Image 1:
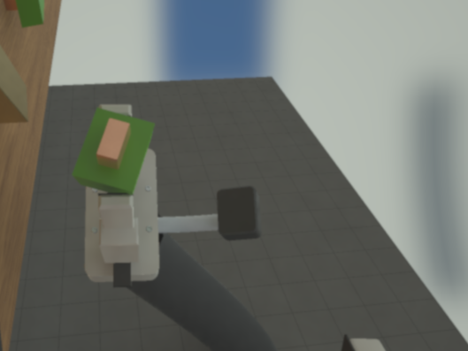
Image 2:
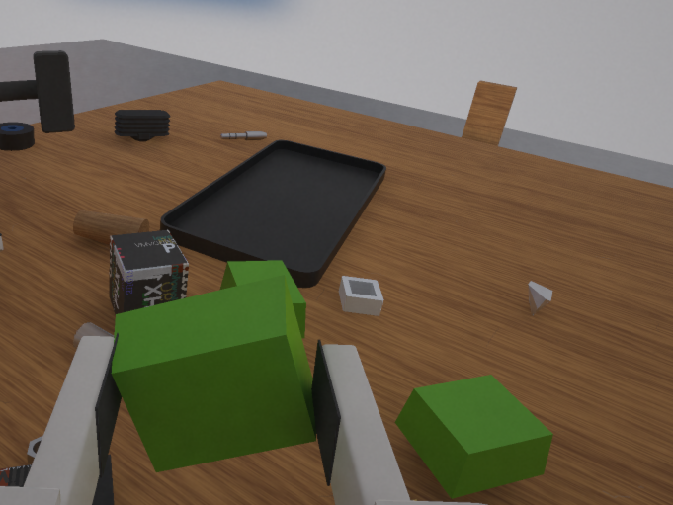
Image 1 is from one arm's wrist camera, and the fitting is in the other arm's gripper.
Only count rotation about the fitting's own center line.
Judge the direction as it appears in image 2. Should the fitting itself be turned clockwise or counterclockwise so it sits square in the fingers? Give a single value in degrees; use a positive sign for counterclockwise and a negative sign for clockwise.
-17.8

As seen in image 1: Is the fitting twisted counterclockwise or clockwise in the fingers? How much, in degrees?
Clockwise, 17.8 degrees

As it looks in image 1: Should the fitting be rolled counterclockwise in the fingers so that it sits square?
Yes

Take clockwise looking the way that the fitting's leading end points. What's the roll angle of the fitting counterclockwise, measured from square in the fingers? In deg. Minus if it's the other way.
17.8
